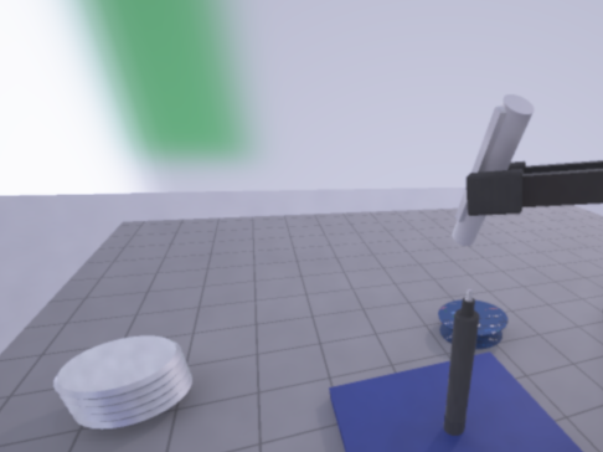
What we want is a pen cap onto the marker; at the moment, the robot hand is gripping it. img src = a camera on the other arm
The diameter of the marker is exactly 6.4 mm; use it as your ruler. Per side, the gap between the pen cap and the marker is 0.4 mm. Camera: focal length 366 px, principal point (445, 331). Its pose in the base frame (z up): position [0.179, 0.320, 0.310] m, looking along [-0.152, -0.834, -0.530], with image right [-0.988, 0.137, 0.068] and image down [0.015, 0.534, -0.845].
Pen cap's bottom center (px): (463, 237)
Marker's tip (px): (469, 289)
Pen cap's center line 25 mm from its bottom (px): (484, 187)
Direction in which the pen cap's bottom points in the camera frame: [-0.25, 0.49, 0.83]
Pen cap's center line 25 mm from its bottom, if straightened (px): (469, 172)
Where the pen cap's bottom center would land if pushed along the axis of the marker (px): (458, 286)
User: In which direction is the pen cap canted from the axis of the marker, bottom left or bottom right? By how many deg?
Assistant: 13° left
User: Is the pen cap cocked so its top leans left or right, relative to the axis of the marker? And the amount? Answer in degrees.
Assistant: 13° right
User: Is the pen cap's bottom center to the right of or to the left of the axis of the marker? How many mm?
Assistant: 5.1 mm left
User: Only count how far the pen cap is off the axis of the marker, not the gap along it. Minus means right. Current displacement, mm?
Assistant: 5.1 mm
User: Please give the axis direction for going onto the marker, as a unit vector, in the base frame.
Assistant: [0.00, 0.00, -1.00]
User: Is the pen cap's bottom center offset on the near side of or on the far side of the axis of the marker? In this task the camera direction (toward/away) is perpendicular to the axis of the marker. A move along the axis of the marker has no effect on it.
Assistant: Far side
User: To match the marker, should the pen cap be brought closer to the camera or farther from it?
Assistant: Closer
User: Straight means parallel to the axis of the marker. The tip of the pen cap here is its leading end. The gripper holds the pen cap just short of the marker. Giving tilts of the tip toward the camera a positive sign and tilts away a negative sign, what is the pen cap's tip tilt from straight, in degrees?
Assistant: -26°
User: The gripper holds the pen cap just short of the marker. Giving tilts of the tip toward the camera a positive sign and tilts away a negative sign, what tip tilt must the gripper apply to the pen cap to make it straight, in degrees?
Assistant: +26°
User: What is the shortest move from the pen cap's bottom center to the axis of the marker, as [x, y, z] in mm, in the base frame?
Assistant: [-4.5, 3.0, 0.0]
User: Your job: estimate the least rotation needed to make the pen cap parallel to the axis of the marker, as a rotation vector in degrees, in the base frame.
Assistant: [28, 8, 0]
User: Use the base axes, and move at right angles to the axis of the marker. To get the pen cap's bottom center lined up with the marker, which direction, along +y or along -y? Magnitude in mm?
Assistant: 3.0 mm +y
